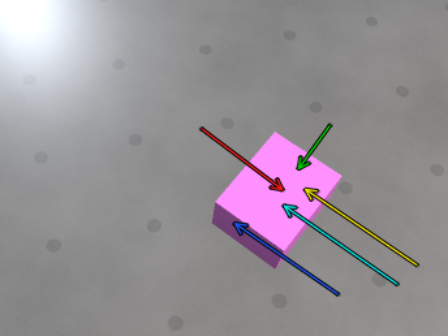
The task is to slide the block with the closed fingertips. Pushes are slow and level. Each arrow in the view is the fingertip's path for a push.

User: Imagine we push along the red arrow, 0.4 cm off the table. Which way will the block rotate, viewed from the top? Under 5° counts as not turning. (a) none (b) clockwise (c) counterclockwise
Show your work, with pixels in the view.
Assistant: The push goes from (201, 128) to (282, 189).
In the view, it goes mostly right.
The center of mass is at (275, 200). Projected to the push's height, it's at (272, 207).
The push's line passes above the center of mass.
Pushing right, above the center of mass, turns it clockwise.
Answer: b
